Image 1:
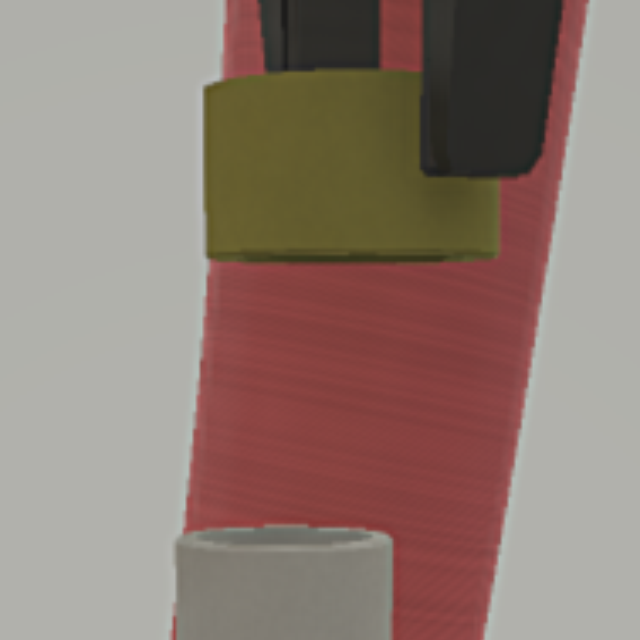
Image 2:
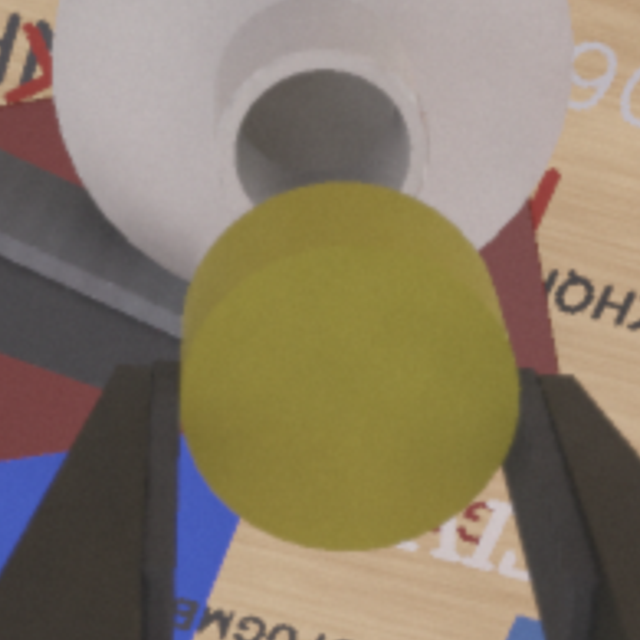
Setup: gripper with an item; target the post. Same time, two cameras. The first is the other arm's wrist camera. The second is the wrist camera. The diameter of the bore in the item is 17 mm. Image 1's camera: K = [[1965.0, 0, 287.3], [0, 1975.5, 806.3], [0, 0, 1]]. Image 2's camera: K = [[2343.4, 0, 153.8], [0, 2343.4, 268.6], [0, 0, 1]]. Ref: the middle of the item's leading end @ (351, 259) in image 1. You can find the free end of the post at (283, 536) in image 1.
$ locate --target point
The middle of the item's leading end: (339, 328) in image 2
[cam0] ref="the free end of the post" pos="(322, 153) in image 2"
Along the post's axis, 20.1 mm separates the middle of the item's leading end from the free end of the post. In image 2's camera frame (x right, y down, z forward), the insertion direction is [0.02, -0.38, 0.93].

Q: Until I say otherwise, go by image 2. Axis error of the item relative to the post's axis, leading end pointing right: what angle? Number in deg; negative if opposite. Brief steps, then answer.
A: Leading end at (339, 328)
10 mm back along its center line: (347, 390)
If it were straight, that would be at (347, 390)
The difference has a component of 0.0 px right
At about 15.44 px/mm, that's 0.0 / 15.44 = 0.0 mm
Its back end leans asin(0.0 / 10) = 0° that way
Answer: 0
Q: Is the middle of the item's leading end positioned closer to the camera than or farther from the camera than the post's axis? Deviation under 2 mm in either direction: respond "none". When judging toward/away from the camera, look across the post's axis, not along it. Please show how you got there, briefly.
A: Image 2: leading end at (339, 328), post at (322, 153)
Image 1: leading end at (351, 259), post at (283, 536)
Let g be the gap along the axis, d the offset away from image 2's camera, and s the offset to the right in image 2
s ≈ -0.4 mm
In image 2 it looks 12.1 mm out along the axis: 0.33 g + 0.94 d = 12.1
In image 1 it looks 20.2 mm out along the axis: 1.0 g + 0.05 d + 0.08 s = 20.2
Solving: g = 19.9 mm, d = 5.9 mm
Answer: Farther
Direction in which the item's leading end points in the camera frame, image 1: [0.00, 0.97, 0.23]
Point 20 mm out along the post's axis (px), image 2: (335, 251)
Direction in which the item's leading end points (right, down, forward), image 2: [0.02, -0.38, 0.93]
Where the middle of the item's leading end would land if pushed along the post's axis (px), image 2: (326, 224)
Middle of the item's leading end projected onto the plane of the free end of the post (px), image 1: (350, 532)
